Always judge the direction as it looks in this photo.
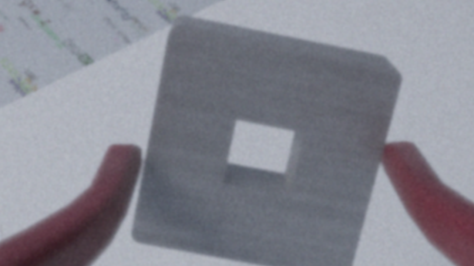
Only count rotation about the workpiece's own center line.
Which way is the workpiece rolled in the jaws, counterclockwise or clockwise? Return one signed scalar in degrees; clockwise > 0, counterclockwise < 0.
12
